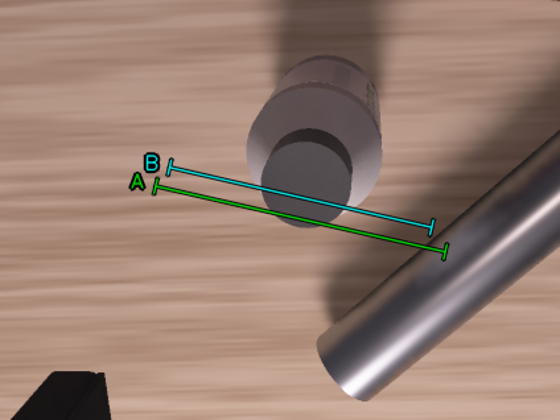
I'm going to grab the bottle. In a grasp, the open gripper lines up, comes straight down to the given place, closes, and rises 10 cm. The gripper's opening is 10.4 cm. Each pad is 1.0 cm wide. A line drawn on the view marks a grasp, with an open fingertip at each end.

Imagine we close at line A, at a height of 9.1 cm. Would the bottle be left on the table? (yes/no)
yes
